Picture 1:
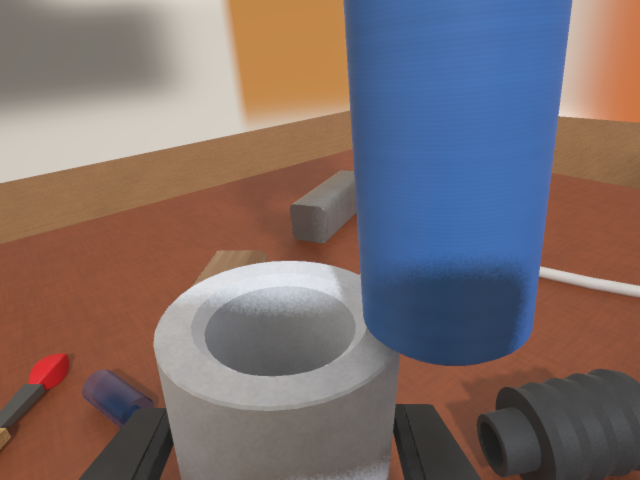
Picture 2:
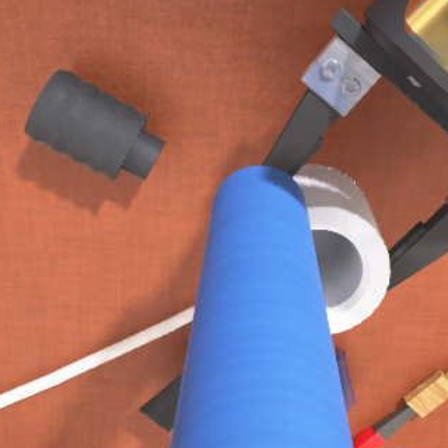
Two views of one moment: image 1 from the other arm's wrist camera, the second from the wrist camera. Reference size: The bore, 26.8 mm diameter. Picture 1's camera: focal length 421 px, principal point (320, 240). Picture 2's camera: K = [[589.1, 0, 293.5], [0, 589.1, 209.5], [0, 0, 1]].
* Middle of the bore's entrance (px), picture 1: (280, 315)
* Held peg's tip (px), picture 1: (443, 320)
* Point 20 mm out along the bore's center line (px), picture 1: (275, 209)
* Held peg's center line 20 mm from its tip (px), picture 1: (446, 205)
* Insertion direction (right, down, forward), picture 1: [0.00, 0.91, 0.41]
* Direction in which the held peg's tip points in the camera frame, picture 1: [0.09, 0.92, 0.39]
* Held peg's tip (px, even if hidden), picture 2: (259, 207)
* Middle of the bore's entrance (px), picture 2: (319, 273)
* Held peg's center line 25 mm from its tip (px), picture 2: (260, 247)
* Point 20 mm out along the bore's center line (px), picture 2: (322, 305)
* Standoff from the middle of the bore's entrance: 2.3 mm
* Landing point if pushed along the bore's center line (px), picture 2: (260, 204)
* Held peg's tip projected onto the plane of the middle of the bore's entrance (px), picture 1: (441, 331)
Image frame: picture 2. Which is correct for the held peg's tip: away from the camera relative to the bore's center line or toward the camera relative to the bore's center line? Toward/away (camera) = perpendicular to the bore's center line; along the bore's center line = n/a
Toward
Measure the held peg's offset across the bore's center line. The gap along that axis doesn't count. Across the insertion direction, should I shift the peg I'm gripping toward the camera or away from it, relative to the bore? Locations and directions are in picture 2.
I should shift it away from the camera.
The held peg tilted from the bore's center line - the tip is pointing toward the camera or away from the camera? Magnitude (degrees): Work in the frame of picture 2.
5 deg toward
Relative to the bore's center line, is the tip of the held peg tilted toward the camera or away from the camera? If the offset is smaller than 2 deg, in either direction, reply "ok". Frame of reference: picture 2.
Toward
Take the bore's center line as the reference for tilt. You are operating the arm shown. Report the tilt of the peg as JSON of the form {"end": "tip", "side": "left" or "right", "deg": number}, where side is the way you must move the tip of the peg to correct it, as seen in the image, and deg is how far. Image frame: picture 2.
{"end": "tip", "side": "right", "deg": 3}
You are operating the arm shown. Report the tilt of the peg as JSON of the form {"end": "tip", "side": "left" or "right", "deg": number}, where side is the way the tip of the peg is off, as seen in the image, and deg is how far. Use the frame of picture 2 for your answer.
{"end": "tip", "side": "left", "deg": 3}
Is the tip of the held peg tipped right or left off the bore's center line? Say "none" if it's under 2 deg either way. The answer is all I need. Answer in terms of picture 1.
Right
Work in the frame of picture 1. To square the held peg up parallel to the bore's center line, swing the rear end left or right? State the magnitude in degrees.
5 deg right
